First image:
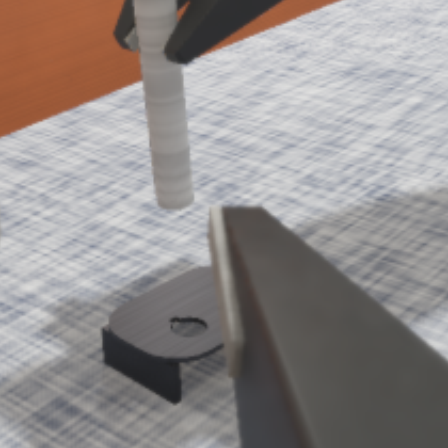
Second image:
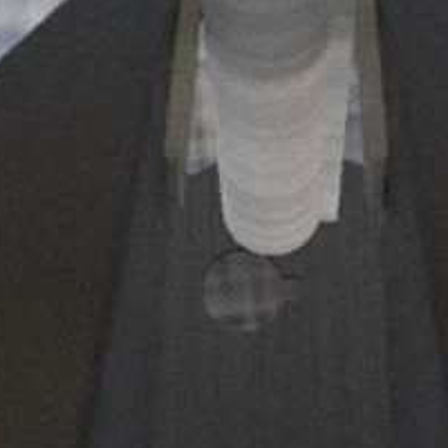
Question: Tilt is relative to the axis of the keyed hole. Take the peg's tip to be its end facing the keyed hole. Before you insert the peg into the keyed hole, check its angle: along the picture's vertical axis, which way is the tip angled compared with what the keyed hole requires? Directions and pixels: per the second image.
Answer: Down

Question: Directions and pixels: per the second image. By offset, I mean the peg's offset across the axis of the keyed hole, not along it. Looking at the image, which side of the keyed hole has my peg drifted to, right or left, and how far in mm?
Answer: Right, 4 mm

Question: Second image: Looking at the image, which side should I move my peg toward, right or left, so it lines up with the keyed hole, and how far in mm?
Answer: Left, 4 mm

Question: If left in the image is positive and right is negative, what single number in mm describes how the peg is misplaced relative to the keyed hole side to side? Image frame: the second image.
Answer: -4 mm

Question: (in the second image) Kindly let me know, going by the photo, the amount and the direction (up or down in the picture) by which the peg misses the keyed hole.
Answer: Up, 1 mm

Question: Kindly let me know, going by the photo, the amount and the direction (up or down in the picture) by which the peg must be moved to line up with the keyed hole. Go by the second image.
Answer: Down, 1 mm

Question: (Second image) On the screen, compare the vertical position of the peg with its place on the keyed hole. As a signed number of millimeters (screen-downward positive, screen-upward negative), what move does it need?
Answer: +1 mm
